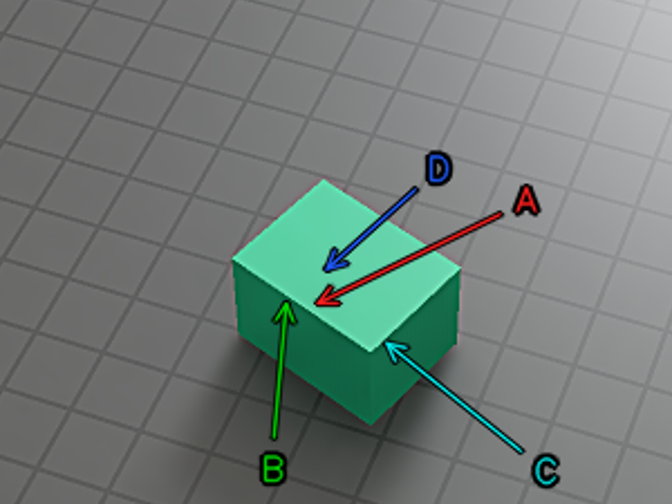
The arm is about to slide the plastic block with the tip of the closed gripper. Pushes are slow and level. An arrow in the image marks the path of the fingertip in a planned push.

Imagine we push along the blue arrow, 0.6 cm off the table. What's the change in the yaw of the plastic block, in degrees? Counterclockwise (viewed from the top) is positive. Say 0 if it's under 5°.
32
